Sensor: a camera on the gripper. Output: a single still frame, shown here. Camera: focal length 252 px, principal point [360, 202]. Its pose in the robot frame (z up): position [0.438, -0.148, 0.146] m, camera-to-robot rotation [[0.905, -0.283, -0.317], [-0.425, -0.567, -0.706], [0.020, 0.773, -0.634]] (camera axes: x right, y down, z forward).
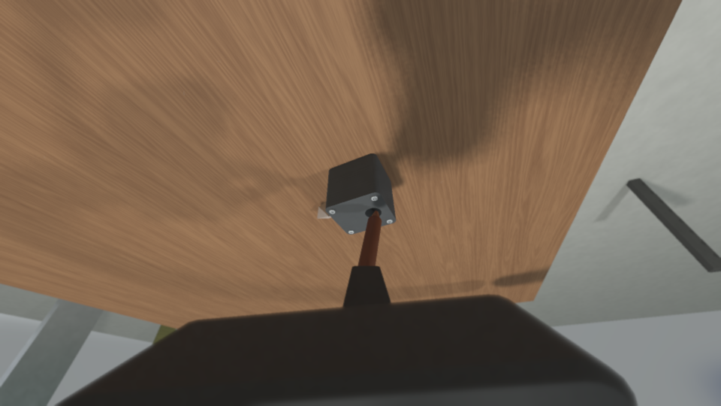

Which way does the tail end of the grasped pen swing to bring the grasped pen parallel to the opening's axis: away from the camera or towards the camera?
Away
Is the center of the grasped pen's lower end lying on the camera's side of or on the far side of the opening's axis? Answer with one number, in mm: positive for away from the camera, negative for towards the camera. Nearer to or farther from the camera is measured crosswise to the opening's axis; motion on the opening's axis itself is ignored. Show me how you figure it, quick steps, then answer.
Leading end at [376, 209], opening at [373, 213]
Gap along the axis ≈ 2.9 mm
Pushed straight in, it lands at [376, 207]
Its miss has a component of 5.8 px towards the camera
Scale that way ≈ 0.74 px/mm
Offset = 5.8 / 0.74 = 7.8 mm
Answer: -7.8
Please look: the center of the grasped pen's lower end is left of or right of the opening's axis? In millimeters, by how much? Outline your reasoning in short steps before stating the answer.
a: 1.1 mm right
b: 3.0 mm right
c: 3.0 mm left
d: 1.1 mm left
Leading end at [376, 209], opening at [373, 213]
Gap along the axis ≈ 2.9 mm
Pushed straight in, it lands at [376, 207]
Its miss has a component of 3.7 px right
Scale that way ≈ 1.22 px/mm
Offset = 3.7 / 1.22 = 3.0 mm
Answer: b
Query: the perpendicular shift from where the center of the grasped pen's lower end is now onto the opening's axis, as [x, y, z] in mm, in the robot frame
[-5.5, -6.3, 0.0]
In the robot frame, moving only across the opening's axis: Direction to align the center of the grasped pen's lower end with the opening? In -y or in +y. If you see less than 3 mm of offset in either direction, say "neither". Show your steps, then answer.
Move right ≈ -3.0 mm, along [0.94, -0.34, 0.00]
Move away from the camera ≈ 7.8 mm, along [-0.34, -0.94, 0.00]
y: -3.0 × -0.34 + 7.8 × -0.94 = -6.3 mm
Answer: -y
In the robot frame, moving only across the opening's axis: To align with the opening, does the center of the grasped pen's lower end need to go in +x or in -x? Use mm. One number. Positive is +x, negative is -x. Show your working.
Move right ≈ -3.0 mm, along [0.94, -0.34, 0.00]
Move away from the camera ≈ 7.8 mm, along [-0.34, -0.94, 0.00]
x: -3.0 × 0.94 + 7.8 × -0.34 = -5.5 mm
Answer: -5.5
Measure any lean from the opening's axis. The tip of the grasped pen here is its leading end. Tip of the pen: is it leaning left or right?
Right.
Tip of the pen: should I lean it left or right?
Left.
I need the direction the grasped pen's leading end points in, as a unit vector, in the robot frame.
[0.04, -0.33, -0.94]
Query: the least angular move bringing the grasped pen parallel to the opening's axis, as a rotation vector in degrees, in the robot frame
[19, 2, 0]
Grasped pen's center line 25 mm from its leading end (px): [373, 229]
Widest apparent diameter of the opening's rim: 17 px
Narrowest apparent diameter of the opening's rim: 10 px
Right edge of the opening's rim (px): [381, 212]
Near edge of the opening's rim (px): [372, 207]
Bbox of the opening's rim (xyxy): [365, 207, 381, 217]
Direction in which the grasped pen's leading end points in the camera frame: [0.16, -0.55, 0.82]
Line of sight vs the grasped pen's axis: 36°
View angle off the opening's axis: 53°
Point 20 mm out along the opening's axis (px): [374, 233]
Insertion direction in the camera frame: [-0.02, -0.77, 0.63]
